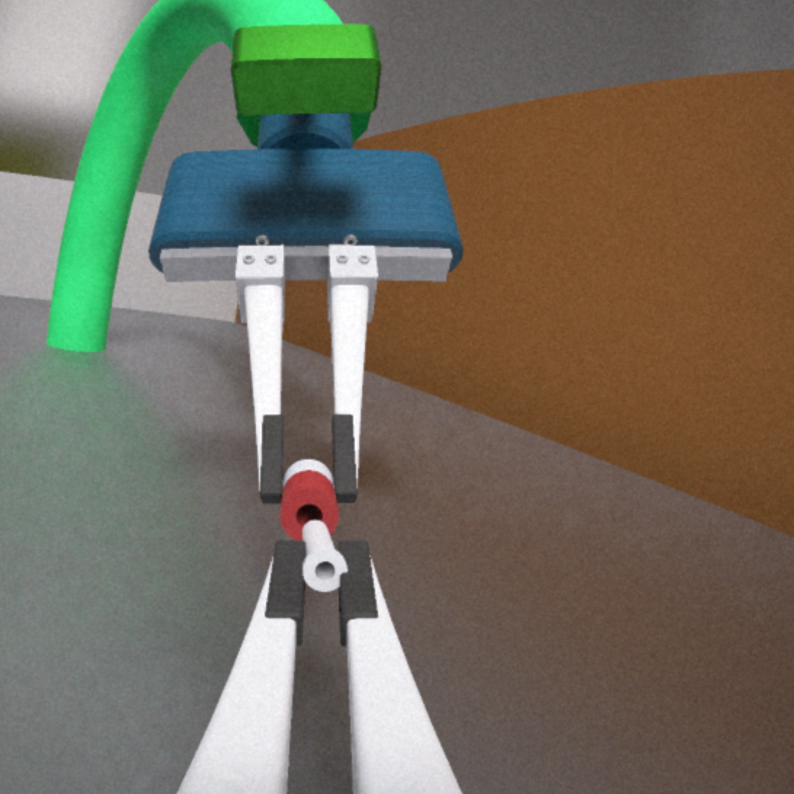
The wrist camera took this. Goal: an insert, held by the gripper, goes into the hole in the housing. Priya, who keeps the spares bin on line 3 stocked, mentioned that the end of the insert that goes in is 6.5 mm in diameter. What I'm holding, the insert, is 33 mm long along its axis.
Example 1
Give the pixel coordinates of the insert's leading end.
(315, 532)

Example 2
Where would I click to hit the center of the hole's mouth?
(309, 516)

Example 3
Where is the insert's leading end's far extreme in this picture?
(315, 545)

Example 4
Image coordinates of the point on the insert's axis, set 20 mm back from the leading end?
(320, 553)

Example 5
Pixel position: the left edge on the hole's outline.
(296, 516)

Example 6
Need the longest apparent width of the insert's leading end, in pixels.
26

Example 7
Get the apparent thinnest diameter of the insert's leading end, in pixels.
25

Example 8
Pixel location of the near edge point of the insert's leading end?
(314, 520)

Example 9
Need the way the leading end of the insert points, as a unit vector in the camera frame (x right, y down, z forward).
[-0.05, 0.01, 1.00]

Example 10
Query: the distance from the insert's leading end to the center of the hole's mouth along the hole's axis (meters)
0.011

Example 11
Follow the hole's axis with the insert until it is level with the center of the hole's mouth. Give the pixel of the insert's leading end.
(314, 518)

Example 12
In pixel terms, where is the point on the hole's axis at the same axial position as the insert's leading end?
(309, 530)

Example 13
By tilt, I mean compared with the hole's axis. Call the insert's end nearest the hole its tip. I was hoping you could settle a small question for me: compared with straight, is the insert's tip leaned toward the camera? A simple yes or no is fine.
No

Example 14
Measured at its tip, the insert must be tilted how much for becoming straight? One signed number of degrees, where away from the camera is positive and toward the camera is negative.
-8°

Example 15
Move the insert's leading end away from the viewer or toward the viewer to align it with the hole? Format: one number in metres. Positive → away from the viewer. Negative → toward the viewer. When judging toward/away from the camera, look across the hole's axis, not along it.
-0.001

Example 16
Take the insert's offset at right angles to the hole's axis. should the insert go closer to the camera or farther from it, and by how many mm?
closer to the camera, 1 mm

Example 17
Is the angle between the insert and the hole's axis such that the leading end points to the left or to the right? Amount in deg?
3° left

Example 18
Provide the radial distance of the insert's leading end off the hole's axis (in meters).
0.001
